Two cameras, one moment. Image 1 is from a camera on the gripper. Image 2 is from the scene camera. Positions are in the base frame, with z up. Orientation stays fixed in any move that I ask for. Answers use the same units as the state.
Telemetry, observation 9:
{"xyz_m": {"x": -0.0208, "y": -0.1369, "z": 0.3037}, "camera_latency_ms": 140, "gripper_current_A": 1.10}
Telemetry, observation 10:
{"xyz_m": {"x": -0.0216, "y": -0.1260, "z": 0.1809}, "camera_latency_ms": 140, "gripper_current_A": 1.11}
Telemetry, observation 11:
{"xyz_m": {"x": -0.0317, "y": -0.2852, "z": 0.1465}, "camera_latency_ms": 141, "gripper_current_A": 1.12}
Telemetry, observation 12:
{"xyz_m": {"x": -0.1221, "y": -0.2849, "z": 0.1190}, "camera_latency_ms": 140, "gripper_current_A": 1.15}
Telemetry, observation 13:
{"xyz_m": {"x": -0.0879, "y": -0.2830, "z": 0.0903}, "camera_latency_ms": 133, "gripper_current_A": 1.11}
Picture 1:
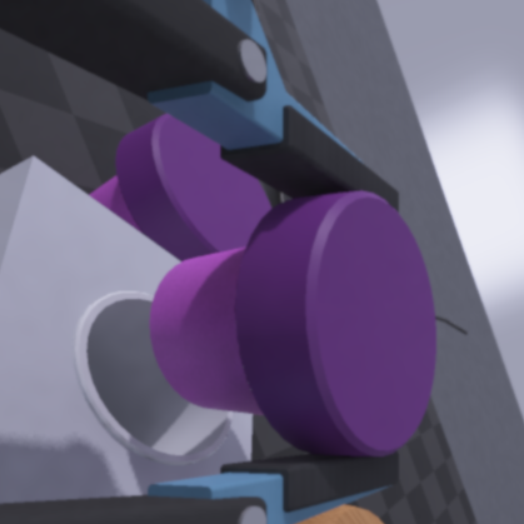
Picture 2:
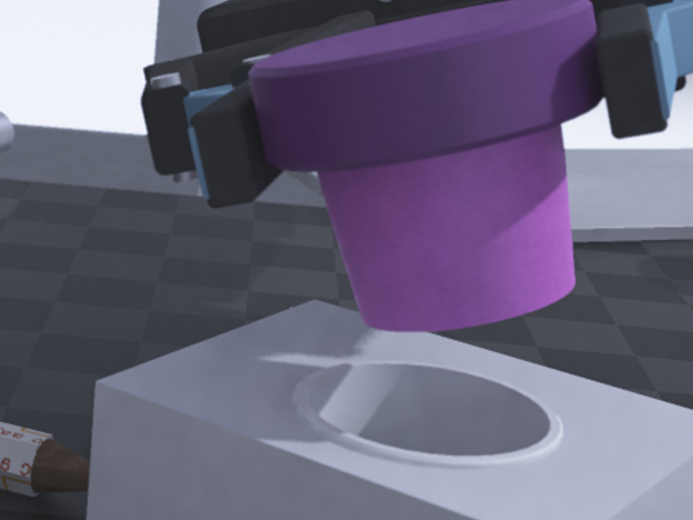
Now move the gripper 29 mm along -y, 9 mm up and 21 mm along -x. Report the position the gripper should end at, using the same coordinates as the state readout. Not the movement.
{"x": -0.1089, "y": -0.3120, "z": 0.0993}
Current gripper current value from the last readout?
1.11 A
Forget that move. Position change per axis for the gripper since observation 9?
{"x": -0.0671, "y": -0.1461, "z": -0.2134}
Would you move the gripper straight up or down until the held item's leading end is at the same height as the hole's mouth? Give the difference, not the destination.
{"x": 0.0000, "y": 0.0000, "z": -0.0150}
